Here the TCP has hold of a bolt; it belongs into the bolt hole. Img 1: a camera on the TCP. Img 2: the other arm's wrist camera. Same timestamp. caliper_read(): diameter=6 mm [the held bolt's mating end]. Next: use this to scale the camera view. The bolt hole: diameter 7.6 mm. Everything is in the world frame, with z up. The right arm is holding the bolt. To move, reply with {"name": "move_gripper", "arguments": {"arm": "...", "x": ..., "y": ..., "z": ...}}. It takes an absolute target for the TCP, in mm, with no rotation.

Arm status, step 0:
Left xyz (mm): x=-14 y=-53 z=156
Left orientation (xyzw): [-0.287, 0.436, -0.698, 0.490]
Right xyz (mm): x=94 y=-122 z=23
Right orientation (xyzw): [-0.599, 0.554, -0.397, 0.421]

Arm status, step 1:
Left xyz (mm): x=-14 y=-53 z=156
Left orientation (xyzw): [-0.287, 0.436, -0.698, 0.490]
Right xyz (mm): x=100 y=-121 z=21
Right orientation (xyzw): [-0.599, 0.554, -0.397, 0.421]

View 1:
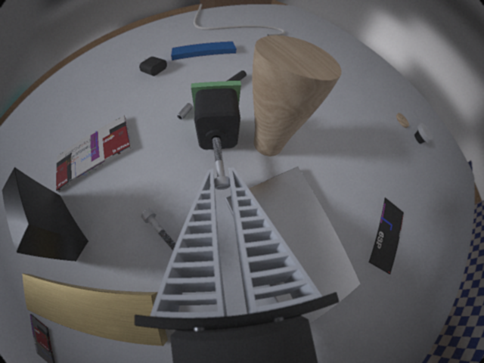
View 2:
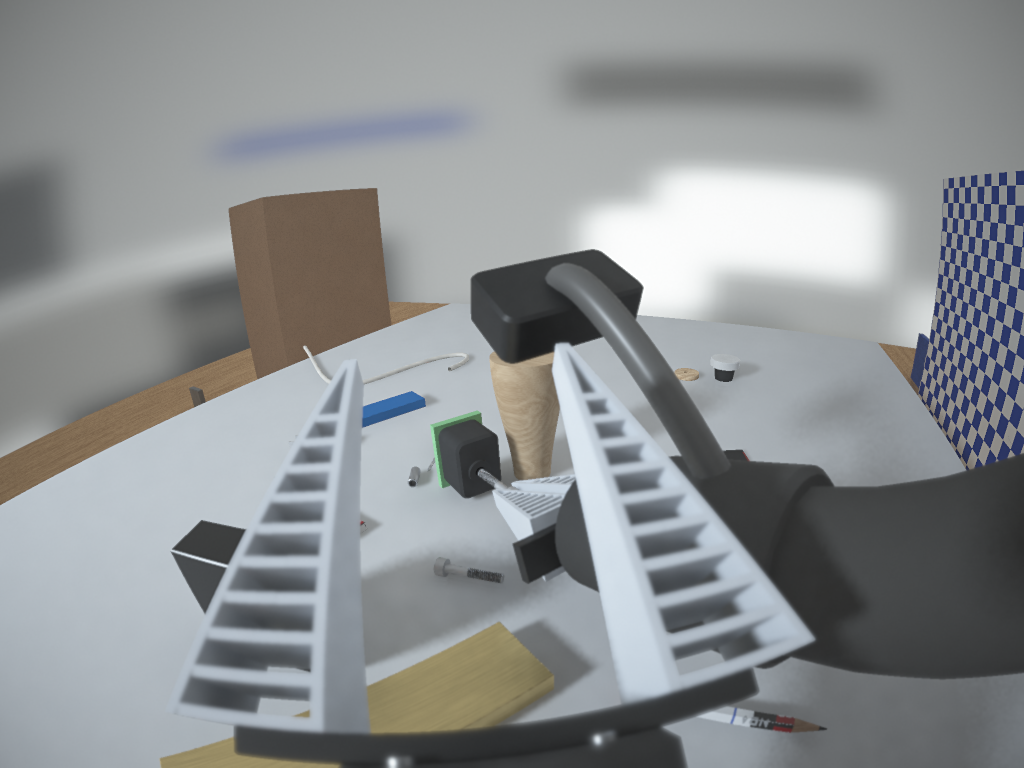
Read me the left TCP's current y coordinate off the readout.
-53
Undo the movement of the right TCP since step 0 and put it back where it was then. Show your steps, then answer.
Now at x=100 y=-121 z=21
Move by x=-6 y=-1 z=2
x: 100 - 6 = 94
y: -121 - 1 = -122
z: 21 + 2 = 23
Answer: {"name": "move_gripper", "arguments": {"arm": "right", "x": 94, "y": -122, "z": 23}}
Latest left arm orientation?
[-0.287, 0.436, -0.698, 0.490]
